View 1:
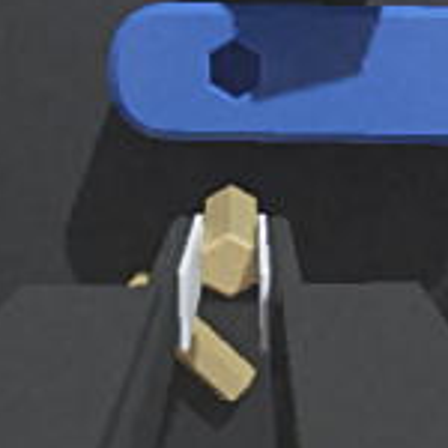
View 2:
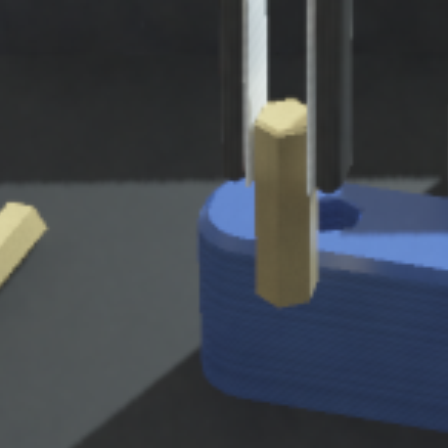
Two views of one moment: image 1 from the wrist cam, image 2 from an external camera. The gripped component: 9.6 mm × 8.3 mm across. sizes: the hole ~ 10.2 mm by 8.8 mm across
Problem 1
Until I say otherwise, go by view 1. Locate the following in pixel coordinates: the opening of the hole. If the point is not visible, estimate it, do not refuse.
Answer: [235, 70]
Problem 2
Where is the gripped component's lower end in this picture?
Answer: [231, 211]
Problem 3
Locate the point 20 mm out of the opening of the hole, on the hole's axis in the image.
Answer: [232, 75]
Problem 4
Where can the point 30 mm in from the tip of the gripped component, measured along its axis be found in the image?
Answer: [229, 260]
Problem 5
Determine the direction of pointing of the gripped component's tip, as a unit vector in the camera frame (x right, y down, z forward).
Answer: [0.00, -0.29, 0.96]
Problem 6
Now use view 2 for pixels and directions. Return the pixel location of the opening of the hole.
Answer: [331, 213]
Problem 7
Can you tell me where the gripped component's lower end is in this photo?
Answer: [286, 291]
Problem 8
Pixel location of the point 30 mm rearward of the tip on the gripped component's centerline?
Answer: [286, 132]
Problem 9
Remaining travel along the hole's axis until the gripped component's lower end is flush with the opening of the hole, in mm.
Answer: 1.7 mm
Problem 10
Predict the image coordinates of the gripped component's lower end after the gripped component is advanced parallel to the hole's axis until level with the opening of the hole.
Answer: [286, 299]
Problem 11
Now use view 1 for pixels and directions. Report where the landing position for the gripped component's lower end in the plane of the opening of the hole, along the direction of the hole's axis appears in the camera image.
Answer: [231, 209]
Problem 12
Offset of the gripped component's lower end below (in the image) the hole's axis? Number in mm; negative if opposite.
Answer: 24.1
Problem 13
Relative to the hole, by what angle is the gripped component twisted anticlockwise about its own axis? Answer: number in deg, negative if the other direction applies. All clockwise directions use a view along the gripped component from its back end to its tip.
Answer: 1
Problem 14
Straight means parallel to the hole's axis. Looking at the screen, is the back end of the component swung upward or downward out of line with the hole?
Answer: downward
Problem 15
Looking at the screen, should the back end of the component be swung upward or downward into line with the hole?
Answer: upward
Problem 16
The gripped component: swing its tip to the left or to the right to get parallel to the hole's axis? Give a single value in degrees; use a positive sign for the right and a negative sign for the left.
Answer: 1
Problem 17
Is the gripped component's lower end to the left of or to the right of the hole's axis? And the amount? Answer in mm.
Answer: Left, 0.7 mm
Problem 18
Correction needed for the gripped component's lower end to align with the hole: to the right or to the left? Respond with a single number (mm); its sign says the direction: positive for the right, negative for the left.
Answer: 0.7
